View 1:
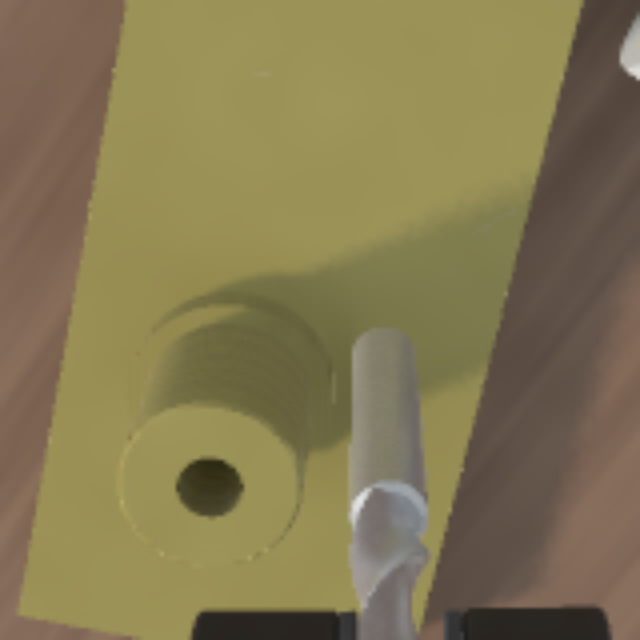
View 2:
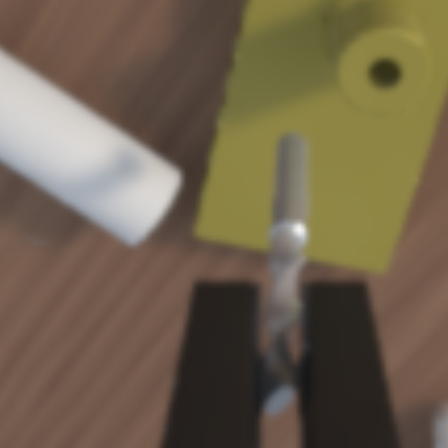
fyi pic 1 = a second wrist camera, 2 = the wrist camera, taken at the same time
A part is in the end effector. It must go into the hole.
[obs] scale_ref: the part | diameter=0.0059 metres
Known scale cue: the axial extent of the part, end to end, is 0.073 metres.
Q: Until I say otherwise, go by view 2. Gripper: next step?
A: Swing the part's tail end 2 degrees right, pivoting on its leading end. Shift the part 18 mm right and 12 mm towards the camera. Then guide it straight in.
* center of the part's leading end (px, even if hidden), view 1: (383, 354)
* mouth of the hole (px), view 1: (209, 487)
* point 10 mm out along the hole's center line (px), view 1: (197, 540)
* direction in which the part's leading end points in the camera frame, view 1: [-0.05, -0.29, 0.96]
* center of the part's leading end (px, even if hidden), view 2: (292, 145)
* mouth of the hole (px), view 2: (384, 73)
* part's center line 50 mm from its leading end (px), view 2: (284, 302)
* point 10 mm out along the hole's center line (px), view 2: (389, 95)
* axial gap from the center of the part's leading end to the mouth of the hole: 1 mm
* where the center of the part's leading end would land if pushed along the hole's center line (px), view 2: (292, 142)
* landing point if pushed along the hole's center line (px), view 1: (383, 348)
